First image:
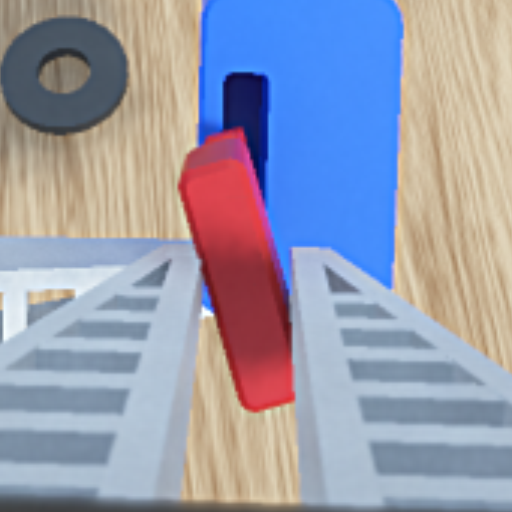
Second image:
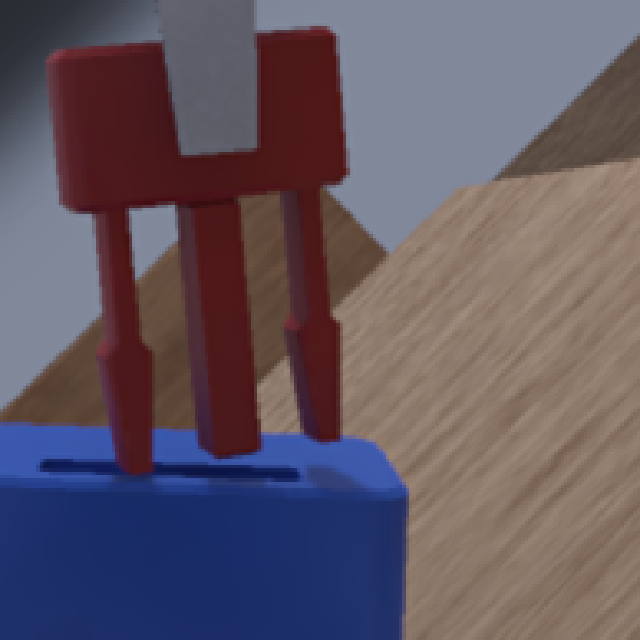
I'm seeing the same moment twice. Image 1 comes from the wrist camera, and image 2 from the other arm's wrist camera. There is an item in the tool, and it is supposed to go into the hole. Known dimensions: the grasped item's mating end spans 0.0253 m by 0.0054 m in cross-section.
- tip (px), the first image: (245, 207)
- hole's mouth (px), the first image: (244, 161)
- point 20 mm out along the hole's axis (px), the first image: (247, 209)
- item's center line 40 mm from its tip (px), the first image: (242, 282)
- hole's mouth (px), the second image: (169, 469)
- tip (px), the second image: (230, 452)
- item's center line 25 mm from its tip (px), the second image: (207, 209)
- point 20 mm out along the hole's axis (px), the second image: (175, 274)
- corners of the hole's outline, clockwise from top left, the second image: (41, 458), (297, 467), (303, 481), (36, 472)
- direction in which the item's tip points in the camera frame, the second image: [0.10, 0.99, 0.06]
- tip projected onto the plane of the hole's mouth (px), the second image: (229, 471)
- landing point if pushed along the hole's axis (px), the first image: (245, 202)
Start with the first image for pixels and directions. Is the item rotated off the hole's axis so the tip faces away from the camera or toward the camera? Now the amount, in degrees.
away, 7 degrees
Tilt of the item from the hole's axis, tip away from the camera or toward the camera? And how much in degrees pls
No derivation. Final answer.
away, 7 degrees
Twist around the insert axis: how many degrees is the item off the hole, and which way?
18°, counterclockwise
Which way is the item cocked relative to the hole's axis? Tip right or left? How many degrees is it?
right, 1 degree
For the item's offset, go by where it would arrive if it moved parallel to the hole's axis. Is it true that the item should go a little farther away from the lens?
No
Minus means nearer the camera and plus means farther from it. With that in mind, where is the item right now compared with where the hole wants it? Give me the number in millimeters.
+6.1 mm
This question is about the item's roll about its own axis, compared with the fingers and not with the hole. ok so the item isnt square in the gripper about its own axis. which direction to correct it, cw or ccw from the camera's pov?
cw
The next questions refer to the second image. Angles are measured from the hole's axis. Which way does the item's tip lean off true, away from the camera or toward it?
Away
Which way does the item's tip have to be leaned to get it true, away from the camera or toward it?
Toward
